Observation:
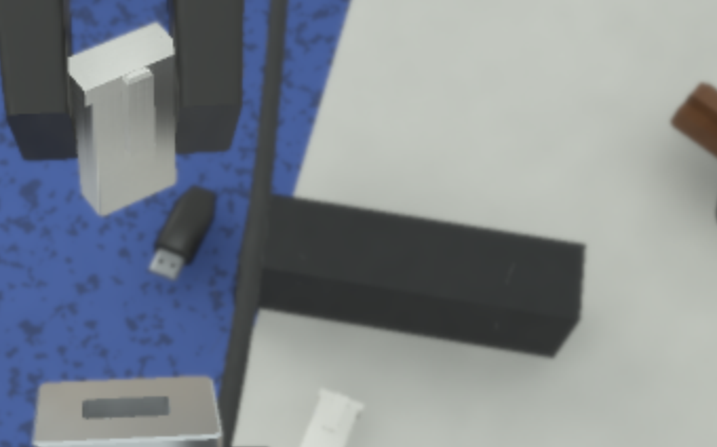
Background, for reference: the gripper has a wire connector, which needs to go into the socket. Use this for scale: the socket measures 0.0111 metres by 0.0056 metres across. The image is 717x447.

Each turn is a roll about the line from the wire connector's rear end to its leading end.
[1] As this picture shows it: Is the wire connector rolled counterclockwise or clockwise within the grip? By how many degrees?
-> counterclockwise, 28°
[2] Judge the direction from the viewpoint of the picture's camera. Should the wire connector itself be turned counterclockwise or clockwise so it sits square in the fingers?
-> clockwise
